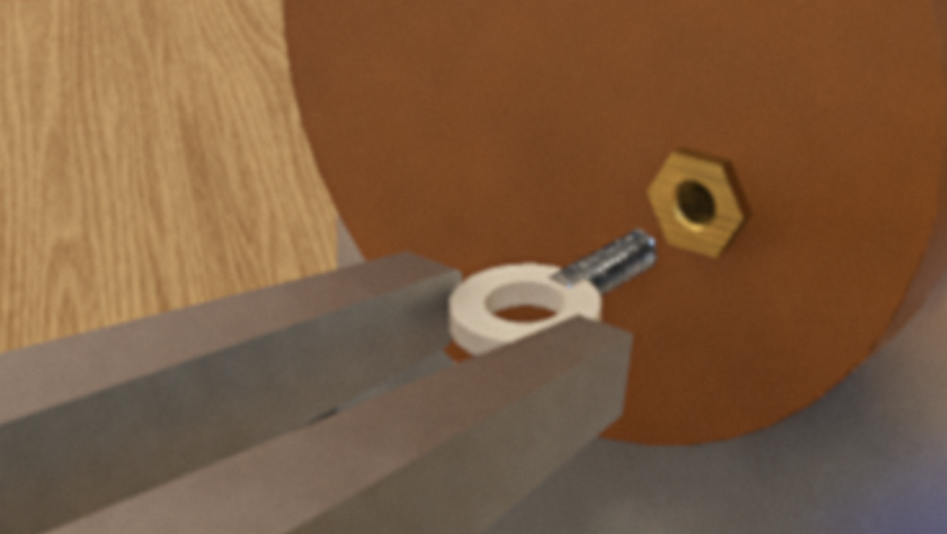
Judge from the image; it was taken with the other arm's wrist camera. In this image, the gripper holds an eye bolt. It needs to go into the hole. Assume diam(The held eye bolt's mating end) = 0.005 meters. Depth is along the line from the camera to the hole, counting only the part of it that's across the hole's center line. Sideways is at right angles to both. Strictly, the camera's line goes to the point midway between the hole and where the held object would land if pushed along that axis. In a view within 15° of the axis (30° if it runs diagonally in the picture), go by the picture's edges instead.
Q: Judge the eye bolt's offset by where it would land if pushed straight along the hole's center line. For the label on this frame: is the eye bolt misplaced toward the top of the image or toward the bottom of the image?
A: Bottom

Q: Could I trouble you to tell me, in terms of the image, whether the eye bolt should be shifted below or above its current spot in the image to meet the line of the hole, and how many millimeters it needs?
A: Above, 1.5 mm

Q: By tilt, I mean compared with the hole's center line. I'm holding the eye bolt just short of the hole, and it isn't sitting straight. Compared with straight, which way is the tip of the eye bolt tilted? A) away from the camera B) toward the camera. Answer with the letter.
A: B

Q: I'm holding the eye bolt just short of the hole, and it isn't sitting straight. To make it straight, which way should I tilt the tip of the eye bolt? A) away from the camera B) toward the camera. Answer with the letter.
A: A

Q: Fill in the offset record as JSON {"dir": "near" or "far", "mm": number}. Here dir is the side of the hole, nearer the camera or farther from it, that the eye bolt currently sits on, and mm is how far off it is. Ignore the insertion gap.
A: {"dir": "far", "mm": 2.6}
